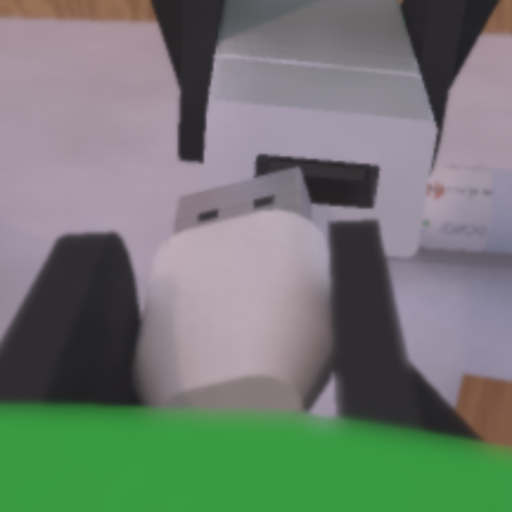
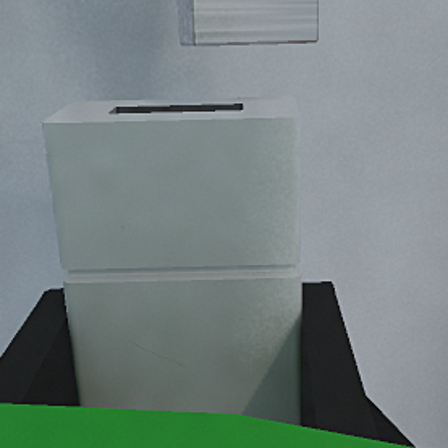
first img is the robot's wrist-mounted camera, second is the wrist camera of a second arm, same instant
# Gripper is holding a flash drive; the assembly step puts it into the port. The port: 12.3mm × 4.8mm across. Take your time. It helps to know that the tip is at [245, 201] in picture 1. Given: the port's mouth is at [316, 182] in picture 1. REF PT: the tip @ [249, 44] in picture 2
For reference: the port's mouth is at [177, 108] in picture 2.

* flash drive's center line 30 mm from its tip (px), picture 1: [232, 383]
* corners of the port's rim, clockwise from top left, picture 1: [256, 153], [380, 165], [374, 209], [252, 198]
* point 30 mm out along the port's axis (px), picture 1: [325, 335]
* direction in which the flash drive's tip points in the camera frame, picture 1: [-0.03, -0.55, 0.83]
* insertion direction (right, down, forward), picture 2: [0.02, 0.90, 0.43]
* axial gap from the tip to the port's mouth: 5 mm
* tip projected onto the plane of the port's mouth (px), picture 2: [250, 106]
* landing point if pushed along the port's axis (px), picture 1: [246, 178]

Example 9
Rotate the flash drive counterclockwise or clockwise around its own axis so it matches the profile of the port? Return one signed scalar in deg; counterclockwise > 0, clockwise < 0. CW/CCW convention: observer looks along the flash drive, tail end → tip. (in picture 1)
-21

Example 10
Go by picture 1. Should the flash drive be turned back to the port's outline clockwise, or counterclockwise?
clockwise

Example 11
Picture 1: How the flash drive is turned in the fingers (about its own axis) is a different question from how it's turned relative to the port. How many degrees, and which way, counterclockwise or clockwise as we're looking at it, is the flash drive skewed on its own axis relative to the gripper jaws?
12 degrees counterclockwise

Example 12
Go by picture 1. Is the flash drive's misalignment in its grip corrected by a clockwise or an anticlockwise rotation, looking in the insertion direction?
Clockwise

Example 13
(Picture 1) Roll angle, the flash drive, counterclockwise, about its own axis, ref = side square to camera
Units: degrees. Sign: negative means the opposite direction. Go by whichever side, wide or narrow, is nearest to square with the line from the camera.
+20

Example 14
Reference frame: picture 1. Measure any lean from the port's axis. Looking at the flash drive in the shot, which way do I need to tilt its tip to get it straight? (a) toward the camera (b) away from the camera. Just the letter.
b

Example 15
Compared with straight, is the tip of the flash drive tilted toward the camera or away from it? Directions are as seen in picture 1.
The tip is tilted 2° toward the camera.

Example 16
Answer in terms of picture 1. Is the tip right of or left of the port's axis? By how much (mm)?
left, 7 mm

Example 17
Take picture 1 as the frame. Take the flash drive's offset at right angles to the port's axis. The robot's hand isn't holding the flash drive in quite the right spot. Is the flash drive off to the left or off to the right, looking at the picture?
It's off to the left.

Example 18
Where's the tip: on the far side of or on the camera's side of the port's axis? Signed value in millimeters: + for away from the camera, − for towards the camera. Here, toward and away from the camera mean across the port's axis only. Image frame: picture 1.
0

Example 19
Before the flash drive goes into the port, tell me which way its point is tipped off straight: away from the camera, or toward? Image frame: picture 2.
Toward

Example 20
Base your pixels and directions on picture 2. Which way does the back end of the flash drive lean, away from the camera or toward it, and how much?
Away from the camera, 2 degrees.
